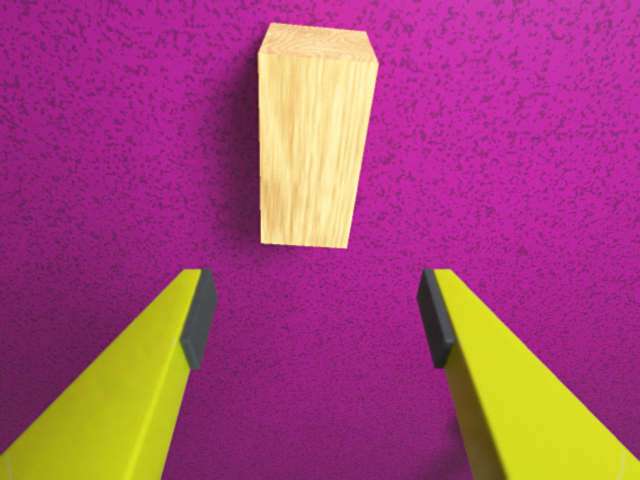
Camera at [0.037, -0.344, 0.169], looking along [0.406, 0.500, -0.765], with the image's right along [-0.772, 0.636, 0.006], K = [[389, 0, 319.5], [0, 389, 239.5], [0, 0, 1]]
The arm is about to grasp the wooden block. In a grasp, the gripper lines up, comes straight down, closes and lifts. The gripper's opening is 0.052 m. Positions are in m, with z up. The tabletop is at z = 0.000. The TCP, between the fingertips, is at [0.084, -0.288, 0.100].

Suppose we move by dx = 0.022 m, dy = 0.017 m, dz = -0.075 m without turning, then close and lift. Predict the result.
It's held firmly, and lifts cleanly.

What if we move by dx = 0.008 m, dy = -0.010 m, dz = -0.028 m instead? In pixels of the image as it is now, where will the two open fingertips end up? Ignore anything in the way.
[191, 207] and [361, 207]

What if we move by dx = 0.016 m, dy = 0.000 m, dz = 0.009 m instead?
[167, 334] and [372, 334]
